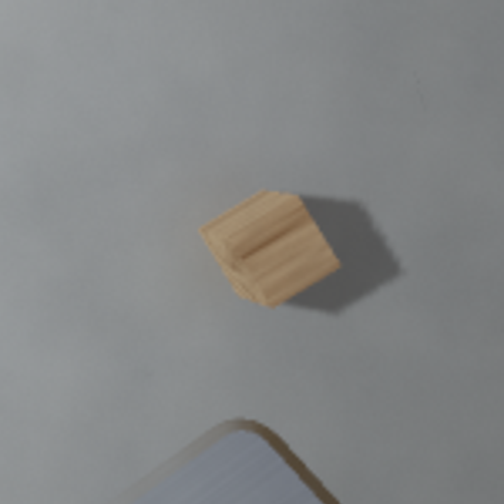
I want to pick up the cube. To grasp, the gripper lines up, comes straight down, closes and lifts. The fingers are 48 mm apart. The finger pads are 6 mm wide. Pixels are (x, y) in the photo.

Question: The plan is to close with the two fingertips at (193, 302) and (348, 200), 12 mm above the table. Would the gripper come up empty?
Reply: No.
